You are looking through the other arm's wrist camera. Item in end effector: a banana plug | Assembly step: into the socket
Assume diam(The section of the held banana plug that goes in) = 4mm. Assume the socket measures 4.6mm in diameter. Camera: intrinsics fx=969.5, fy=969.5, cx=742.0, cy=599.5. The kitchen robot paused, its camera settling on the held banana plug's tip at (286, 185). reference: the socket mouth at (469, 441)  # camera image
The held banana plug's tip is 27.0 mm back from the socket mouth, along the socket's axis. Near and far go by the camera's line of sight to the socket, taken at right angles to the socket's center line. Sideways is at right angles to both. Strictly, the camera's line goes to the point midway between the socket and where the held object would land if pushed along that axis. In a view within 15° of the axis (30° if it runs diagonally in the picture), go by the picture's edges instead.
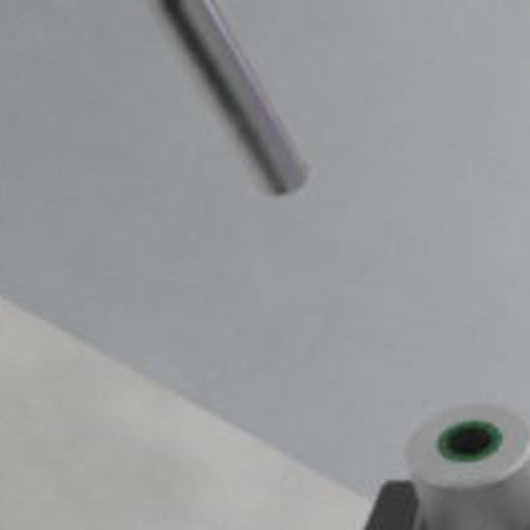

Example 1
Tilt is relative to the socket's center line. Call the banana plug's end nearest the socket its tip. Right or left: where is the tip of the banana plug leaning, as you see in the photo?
right

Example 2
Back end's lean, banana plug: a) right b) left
b

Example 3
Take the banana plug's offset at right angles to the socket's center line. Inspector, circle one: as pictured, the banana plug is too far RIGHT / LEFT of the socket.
Left

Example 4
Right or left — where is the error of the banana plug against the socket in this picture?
Left

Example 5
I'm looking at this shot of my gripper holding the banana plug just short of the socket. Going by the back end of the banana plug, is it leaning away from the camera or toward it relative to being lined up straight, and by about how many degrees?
Toward the camera, 7°

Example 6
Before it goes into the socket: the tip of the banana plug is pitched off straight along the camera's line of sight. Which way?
Away from the lens
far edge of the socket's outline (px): (464, 427)
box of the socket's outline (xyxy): [445, 426, 493, 457]
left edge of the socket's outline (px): (446, 447)
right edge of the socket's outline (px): (492, 435)
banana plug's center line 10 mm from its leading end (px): (209, 53)
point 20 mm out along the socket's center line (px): (420, 252)
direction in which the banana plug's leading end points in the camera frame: [0.11, 0.50, 0.86]
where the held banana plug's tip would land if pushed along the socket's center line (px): (383, 459)
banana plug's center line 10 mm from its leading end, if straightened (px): (234, 39)
